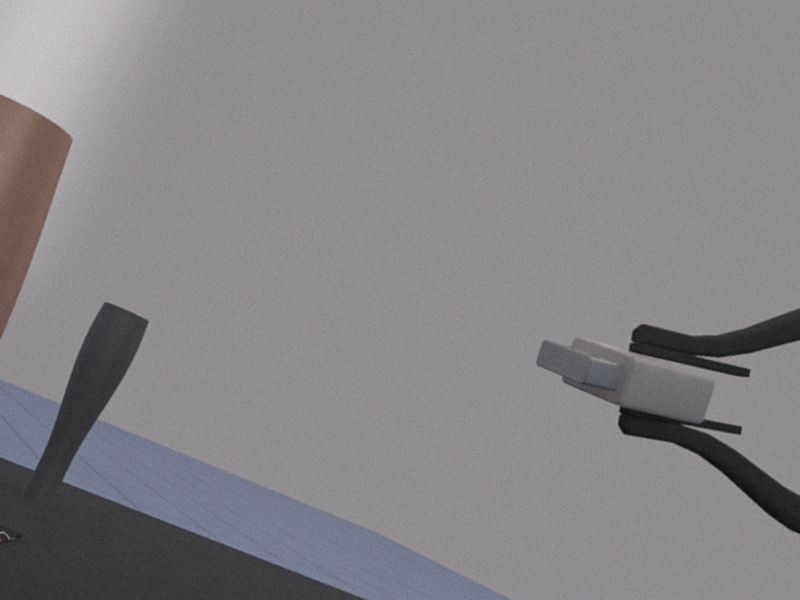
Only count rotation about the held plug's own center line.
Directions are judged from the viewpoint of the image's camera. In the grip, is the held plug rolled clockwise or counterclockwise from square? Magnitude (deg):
10 degrees clockwise
